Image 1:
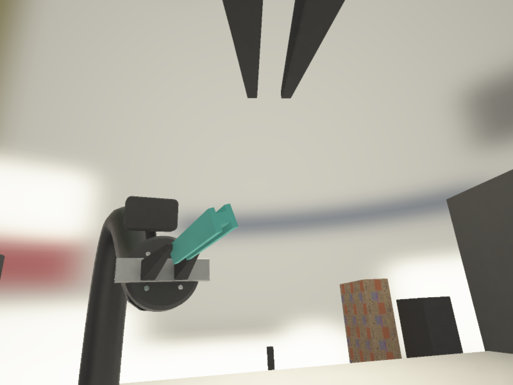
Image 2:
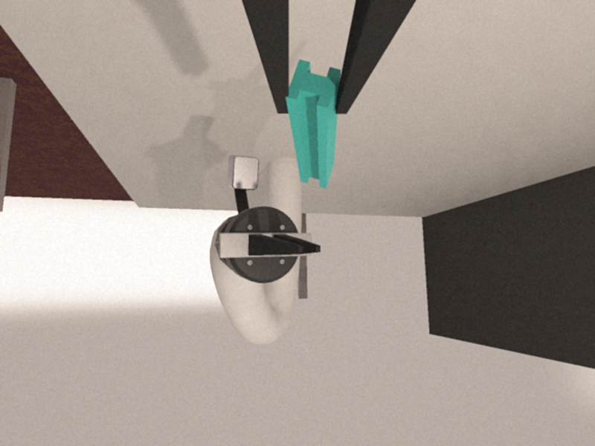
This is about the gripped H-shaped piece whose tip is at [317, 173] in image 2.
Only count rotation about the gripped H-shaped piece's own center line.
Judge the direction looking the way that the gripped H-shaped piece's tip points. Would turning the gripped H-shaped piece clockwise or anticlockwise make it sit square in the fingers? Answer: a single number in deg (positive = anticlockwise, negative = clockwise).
19

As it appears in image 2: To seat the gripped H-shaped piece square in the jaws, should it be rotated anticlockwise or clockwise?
Anticlockwise

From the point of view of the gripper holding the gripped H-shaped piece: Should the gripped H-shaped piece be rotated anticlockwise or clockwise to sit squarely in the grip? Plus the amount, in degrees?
19° anticlockwise
